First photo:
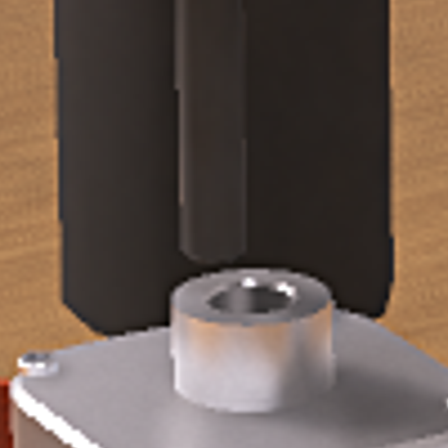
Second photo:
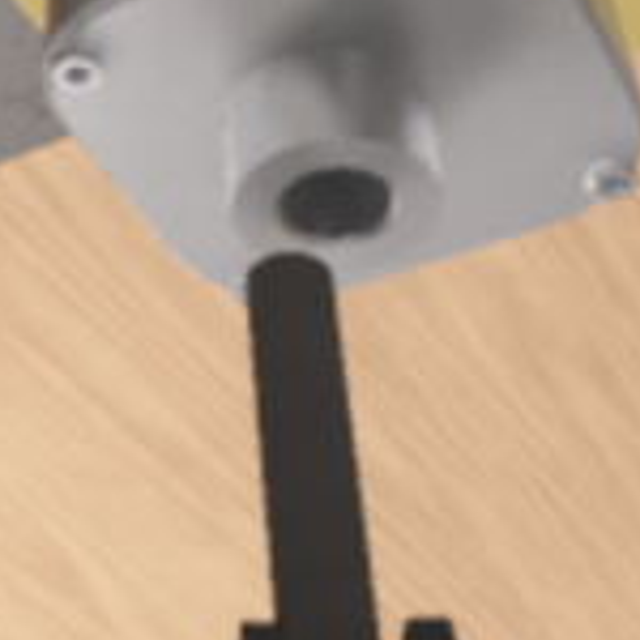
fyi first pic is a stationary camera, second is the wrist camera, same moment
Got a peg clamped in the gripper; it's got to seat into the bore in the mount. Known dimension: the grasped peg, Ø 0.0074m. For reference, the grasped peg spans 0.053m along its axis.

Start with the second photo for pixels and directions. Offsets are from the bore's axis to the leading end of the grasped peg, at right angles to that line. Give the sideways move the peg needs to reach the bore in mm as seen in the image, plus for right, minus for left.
+5 mm
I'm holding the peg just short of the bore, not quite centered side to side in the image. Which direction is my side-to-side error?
Leftward.
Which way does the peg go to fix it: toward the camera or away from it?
Toward the camera, 3 mm.
